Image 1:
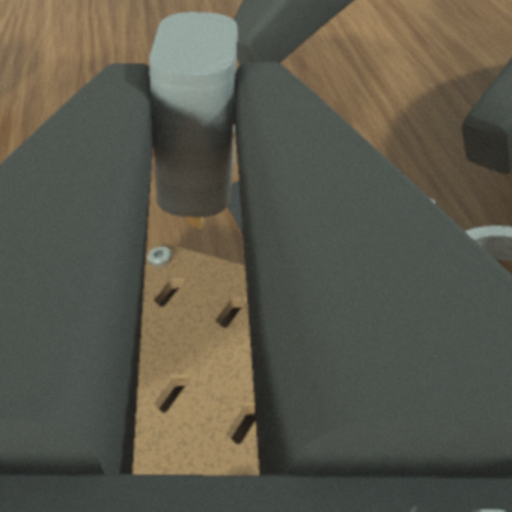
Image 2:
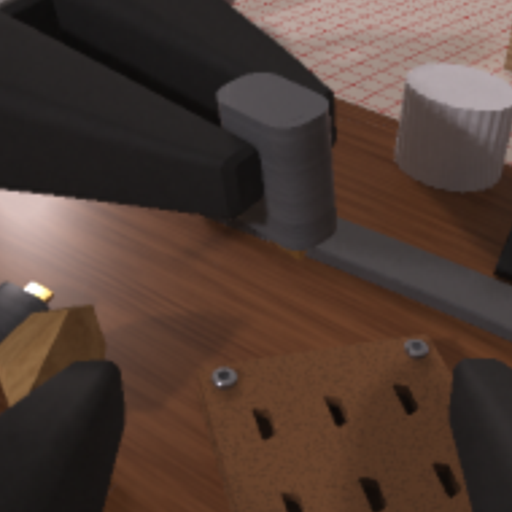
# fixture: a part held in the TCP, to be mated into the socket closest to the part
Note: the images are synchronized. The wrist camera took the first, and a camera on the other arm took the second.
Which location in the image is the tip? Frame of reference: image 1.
[196, 211]
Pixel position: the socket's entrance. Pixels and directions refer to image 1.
[243, 421]
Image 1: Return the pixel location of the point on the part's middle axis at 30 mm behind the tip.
[194, 47]
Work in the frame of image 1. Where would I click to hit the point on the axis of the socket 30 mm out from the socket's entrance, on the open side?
[218, 306]
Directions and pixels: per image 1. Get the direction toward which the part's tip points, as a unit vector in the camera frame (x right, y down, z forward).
[0.02, 0.83, 0.56]
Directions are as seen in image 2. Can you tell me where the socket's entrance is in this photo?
[265, 422]
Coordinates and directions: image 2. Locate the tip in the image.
[290, 247]
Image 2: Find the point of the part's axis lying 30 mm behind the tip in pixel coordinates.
[272, 103]
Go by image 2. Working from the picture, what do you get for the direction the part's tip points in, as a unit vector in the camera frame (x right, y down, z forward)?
[0.11, 0.59, 0.80]
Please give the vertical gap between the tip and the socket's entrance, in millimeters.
48.3 mm
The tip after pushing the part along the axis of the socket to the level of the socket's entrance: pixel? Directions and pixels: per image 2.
[276, 428]
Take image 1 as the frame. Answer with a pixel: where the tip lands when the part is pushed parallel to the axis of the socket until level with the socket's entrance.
[240, 408]
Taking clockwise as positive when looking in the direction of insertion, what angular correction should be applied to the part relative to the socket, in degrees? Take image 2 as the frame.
26°
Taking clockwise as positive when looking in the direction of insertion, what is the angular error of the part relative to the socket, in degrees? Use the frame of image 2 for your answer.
-26°
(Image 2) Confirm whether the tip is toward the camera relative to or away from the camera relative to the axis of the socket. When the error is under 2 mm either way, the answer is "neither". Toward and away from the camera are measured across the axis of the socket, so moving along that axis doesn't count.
neither
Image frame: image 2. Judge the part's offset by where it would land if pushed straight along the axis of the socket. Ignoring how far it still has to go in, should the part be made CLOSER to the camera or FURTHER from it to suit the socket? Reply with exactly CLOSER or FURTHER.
FURTHER
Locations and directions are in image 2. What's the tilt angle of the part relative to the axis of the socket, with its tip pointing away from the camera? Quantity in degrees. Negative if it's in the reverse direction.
6
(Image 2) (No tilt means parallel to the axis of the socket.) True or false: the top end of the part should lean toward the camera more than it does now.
False
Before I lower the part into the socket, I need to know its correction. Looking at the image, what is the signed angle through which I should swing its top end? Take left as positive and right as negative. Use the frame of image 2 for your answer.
-8°
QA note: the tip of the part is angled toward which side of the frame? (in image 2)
Right
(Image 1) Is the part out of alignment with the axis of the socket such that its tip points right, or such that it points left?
Left
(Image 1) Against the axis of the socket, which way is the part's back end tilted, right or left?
Right
